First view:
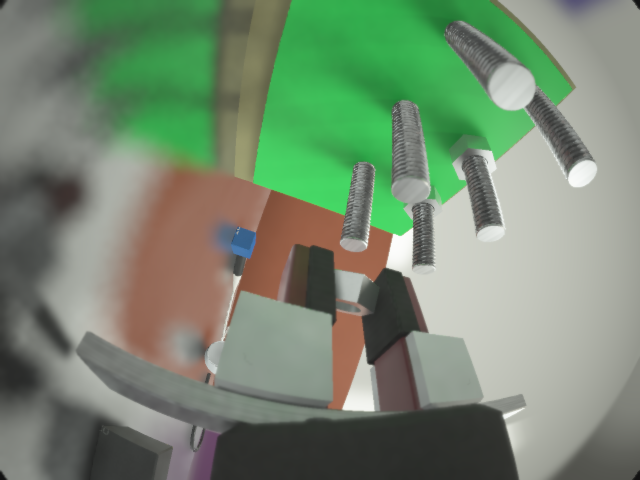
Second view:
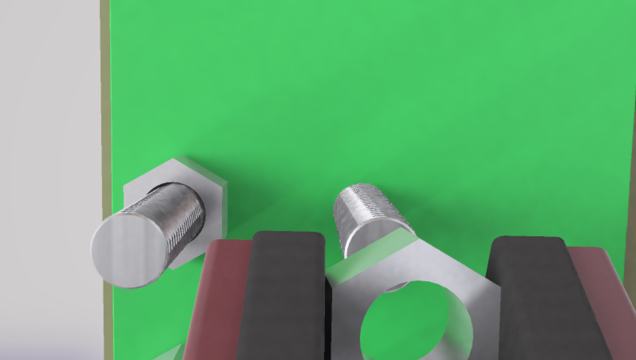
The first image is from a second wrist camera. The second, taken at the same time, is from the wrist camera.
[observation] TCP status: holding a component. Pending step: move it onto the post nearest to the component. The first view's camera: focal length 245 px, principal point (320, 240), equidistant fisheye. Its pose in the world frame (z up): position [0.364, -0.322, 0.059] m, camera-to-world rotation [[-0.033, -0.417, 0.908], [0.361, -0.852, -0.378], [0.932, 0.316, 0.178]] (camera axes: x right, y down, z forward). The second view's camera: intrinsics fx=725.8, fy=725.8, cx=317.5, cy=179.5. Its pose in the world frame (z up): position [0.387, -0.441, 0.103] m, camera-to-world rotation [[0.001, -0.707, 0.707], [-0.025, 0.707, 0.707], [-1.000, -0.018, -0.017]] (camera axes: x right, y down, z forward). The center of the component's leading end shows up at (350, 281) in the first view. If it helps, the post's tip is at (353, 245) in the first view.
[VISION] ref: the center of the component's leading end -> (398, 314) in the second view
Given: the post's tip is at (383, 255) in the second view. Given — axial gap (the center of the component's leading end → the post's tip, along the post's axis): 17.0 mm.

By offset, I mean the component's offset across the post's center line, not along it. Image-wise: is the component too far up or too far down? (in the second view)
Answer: Too far down

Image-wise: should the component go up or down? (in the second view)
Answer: Up

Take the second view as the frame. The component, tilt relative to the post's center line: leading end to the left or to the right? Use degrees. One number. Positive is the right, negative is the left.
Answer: -4.6

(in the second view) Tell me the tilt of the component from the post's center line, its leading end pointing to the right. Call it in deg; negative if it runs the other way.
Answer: -4.6

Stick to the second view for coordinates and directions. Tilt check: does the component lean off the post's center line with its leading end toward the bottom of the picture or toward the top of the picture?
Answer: down

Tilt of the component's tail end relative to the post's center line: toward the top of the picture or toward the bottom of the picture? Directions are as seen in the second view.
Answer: up

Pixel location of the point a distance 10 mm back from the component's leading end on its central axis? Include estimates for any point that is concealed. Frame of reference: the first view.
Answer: (343, 306)

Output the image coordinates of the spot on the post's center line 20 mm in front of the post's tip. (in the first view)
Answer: (345, 291)

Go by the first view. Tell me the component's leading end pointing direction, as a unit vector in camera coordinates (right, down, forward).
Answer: [0.29, -0.85, 0.45]

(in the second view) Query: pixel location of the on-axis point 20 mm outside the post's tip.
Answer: (400, 290)

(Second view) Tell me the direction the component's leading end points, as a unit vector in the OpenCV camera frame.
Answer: [-0.09, -0.07, 0.99]

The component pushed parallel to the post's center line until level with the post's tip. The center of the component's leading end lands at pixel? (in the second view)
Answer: (384, 281)

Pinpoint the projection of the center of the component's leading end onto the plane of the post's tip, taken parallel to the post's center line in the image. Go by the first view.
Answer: (356, 241)

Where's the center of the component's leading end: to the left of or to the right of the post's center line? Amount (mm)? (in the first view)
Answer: right, 1 mm
